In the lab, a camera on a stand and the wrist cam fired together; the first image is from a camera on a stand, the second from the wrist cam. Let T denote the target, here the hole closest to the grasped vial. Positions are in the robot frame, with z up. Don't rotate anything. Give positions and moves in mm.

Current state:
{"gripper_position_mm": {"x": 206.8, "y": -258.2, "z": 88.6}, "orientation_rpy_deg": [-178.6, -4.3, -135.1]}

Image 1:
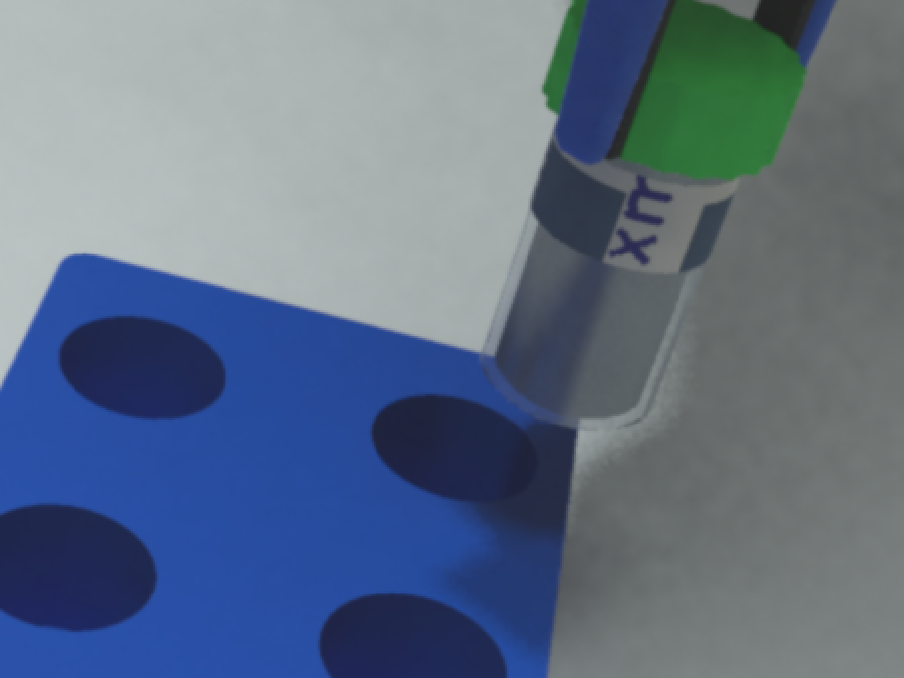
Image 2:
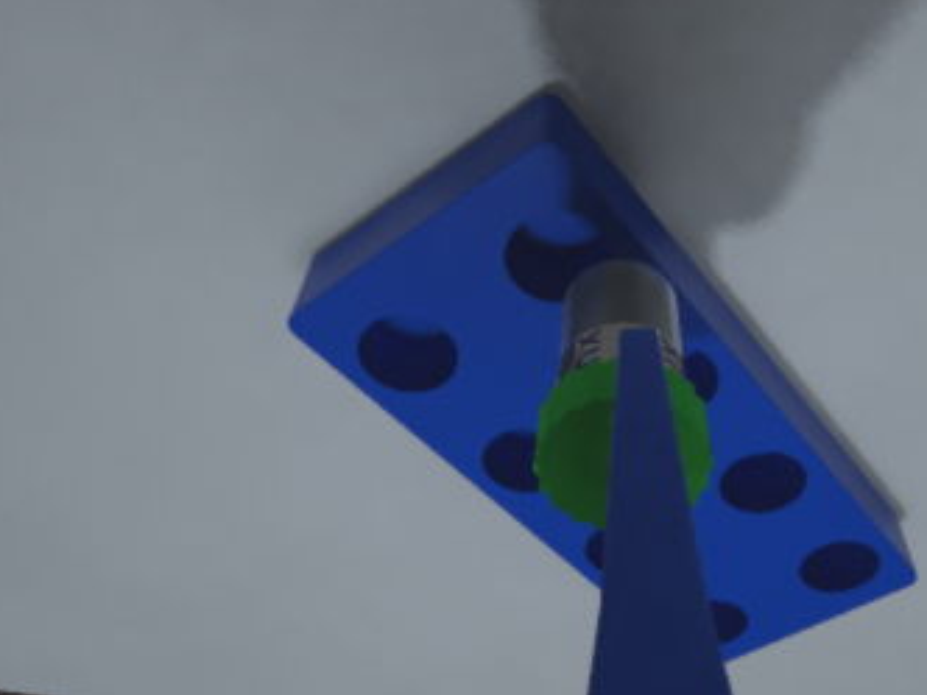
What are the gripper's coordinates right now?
{"x": 206.8, "y": -258.2, "z": 88.6}
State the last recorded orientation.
[-178.6, -4.3, -135.1]
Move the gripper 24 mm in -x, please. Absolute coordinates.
{"x": 182.8, "y": -258.2, "z": 88.6}
